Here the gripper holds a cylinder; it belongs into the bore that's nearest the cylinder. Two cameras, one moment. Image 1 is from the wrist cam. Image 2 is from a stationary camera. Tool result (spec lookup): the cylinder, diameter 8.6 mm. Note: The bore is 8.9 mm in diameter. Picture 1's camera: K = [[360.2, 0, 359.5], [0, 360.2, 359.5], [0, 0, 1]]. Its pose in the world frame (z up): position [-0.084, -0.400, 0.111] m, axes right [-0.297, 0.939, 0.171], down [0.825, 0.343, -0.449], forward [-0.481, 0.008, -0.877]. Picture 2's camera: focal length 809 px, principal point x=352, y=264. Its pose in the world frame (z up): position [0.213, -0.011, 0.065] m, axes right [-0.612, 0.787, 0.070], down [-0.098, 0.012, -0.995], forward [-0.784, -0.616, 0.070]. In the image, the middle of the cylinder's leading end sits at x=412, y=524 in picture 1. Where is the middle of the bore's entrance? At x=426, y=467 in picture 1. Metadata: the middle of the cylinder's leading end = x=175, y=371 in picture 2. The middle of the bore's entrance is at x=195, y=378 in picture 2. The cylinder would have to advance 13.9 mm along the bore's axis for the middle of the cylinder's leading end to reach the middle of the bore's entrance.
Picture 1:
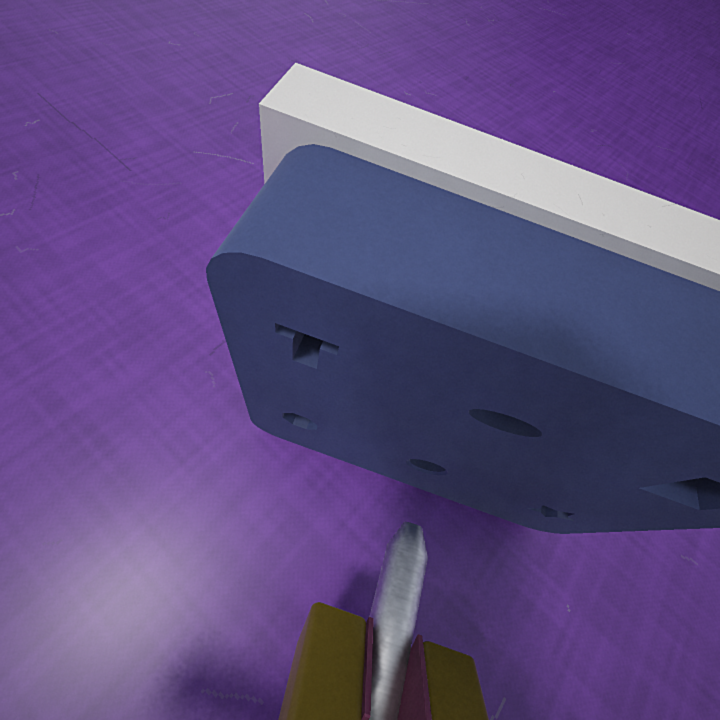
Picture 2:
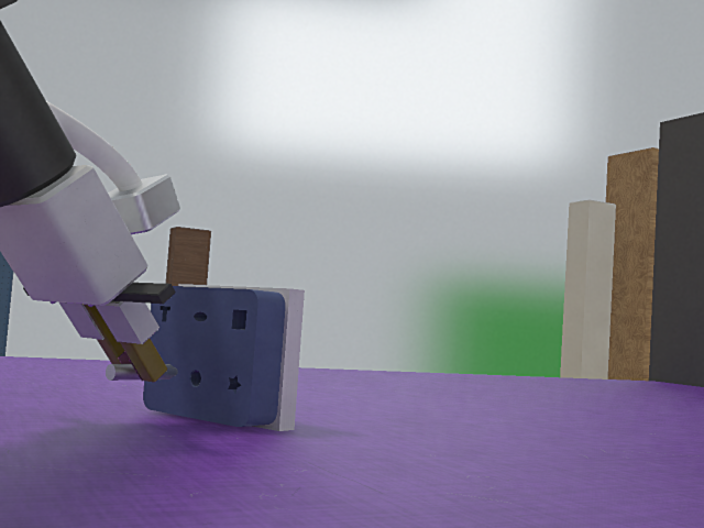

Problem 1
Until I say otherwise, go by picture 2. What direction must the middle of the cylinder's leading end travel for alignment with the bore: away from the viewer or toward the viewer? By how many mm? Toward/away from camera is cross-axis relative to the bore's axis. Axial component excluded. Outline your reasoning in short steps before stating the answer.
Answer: Picture 2: tip at x=175, y=371, bore at x=195, y=378
Picture 1: tip at x=412, y=524, bore at x=426, y=467
Let g be the gap along the axis, d the offset away from picture 2's camera, and s the offset downward in picture 2
s ≈ -4.0 mm
In picture 2 it looks 11.1 mm out along the axis: 0.75 g + 0.66 d = 11.1
In picture 1 it looks -0.3 mm across the axis (right is positive): -0.98 d - 0.18 s = -0.3
Solving: g = 13.9 mm, d = 1.0 mm
Answer: Toward, 1.0 mm

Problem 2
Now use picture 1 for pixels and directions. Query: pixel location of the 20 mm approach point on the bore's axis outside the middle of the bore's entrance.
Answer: x=407, y=557

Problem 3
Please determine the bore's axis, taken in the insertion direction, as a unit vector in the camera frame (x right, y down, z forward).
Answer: [0.30, -0.83, 0.48]

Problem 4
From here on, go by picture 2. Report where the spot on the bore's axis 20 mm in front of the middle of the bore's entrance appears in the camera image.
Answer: x=168, y=378

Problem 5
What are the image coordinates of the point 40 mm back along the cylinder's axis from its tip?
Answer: x=117, y=372

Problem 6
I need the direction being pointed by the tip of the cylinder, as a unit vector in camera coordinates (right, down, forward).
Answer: [0.61, 0.10, 0.78]

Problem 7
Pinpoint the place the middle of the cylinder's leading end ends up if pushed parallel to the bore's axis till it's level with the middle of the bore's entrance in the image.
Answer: x=194, y=371

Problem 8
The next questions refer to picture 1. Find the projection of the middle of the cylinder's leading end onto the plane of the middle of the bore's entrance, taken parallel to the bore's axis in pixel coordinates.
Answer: x=426, y=462
